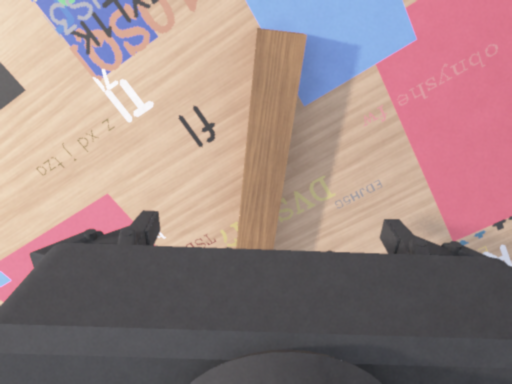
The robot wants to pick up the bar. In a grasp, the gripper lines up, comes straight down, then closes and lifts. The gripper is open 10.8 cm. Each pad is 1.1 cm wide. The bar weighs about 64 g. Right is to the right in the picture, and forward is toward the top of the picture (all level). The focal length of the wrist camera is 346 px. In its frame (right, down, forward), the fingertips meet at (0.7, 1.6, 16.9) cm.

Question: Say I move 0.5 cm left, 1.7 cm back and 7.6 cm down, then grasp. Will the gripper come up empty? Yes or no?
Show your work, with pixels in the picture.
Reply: Open fingertips: (182, 183) and (336, 188)
Their height above the table: 1.3 cm
Way in: clear.
The fingers overlap it by 0.6 cm from their tips.
Width at the pads: 2.8 cm
Once gripped, the pads press on it head-on.
Weight: about 64 g
Center of mass: (261, 186), 0.2 cm horizontally from the middle of where it's gripped
The pads can hold that.
Answer: No

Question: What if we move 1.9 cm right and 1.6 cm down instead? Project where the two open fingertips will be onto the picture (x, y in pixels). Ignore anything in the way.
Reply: (204, 204) and (408, 211)

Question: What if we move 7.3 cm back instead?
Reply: (175, 326) and (360, 332)

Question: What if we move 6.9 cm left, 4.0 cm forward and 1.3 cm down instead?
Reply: (8, 132) and (239, 141)

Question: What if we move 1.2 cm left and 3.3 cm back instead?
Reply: (144, 273) and (348, 280)
